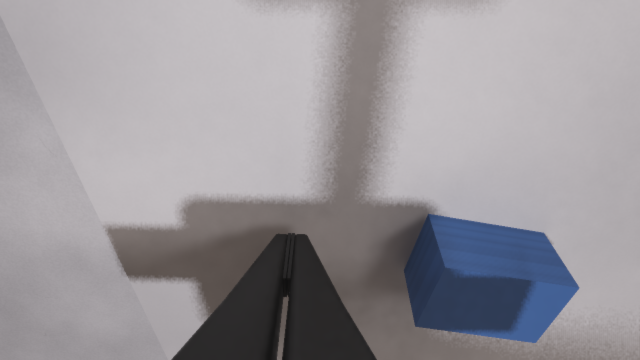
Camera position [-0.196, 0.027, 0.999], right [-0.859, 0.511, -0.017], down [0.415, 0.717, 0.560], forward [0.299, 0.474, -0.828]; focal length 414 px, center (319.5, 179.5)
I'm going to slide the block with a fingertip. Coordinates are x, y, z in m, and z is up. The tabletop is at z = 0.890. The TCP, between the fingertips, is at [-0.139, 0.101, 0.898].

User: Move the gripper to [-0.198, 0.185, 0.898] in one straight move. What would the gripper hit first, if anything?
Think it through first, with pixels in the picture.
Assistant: Path of the gripper's tip: [291, 241] to [540, 327]
Height above the table: 0.008 m to 0.008 m
After 0.034 m, a finger hits the block at [419, 321].
Answer: The block

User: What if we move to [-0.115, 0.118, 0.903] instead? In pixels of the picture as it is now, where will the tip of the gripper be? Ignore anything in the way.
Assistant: [260, 305]
